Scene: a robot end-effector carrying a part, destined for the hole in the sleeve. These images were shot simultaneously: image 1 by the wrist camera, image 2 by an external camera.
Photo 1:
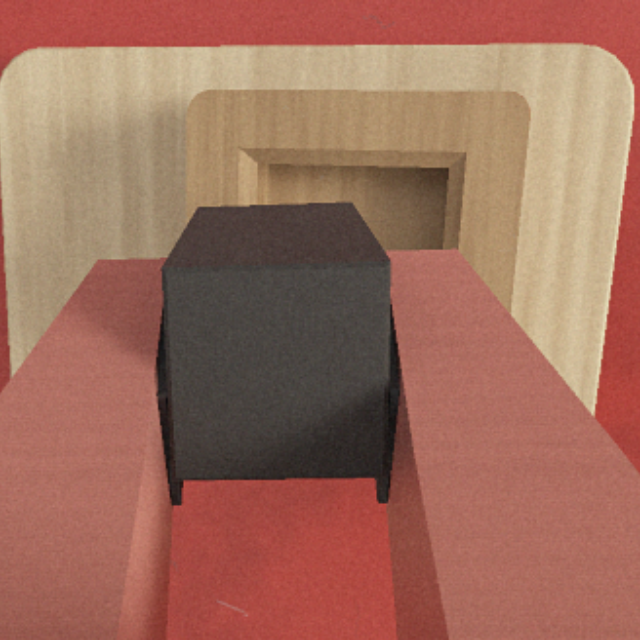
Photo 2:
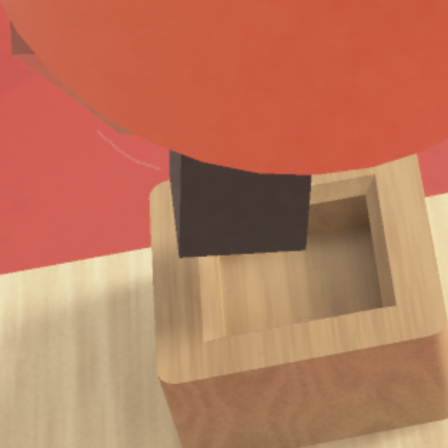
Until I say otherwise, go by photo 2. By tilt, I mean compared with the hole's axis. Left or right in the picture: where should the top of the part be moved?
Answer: Left

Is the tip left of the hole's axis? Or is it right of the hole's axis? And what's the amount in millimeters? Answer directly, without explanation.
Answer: 6.2 mm left

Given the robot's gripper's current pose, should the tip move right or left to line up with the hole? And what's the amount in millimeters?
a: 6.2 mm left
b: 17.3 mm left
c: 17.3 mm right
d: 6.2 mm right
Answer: d

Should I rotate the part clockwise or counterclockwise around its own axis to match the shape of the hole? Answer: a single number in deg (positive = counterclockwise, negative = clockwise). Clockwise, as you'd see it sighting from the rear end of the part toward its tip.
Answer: -2

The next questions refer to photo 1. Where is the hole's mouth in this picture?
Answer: (343, 264)

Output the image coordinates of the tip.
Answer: (275, 280)

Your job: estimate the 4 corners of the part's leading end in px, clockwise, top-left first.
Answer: (198, 206), (351, 201), (350, 352), (203, 355)

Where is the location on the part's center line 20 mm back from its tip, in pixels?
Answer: (276, 315)

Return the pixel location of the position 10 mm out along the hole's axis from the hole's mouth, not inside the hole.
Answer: (330, 277)

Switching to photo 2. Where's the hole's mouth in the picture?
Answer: (292, 254)

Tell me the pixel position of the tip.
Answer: (236, 212)

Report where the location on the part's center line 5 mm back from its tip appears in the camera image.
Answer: (237, 186)

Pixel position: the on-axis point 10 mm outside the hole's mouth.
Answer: (280, 206)

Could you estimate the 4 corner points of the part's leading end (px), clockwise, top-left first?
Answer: (168, 173), (290, 167), (305, 252), (178, 260)

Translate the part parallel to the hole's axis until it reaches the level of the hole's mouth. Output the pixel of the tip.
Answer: (250, 265)

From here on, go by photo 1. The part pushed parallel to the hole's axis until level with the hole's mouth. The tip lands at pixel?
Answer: (294, 266)
